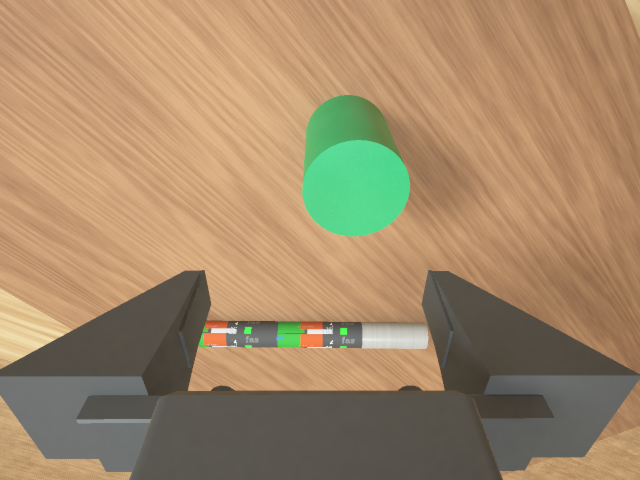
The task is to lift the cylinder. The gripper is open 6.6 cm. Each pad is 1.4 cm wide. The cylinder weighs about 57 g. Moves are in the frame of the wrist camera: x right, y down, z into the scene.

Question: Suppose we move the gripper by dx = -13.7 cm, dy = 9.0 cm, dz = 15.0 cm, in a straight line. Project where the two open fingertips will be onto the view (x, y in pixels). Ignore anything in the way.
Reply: (65, 394) and (164, 394)

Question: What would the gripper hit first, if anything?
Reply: Nothing

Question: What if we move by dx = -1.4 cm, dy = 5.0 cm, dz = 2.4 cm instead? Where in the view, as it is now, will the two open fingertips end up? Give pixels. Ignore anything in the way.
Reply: (187, 418) and (368, 417)

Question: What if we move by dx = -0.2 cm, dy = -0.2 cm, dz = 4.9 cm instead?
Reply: (234, 270) and (389, 270)

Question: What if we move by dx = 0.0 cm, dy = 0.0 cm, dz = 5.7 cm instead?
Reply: (243, 272) and (391, 272)

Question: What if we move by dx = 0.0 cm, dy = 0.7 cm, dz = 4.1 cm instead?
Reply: (236, 292) and (398, 292)
